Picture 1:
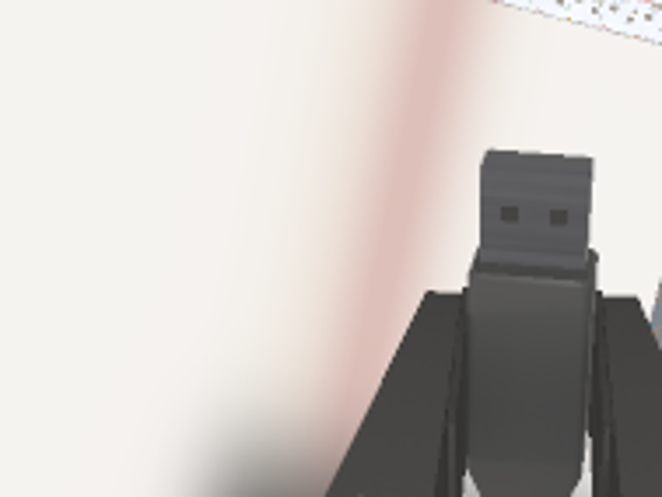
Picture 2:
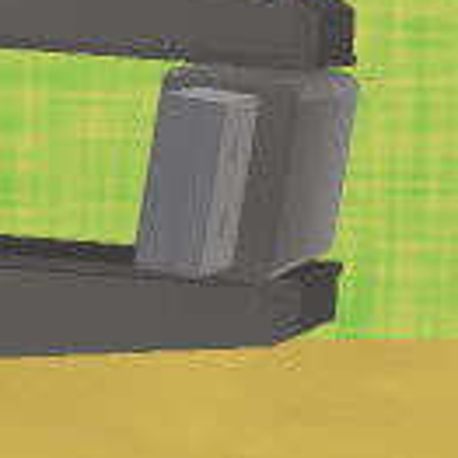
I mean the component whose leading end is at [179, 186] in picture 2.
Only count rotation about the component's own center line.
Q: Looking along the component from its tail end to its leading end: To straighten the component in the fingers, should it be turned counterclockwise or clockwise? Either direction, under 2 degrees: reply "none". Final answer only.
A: clockwise
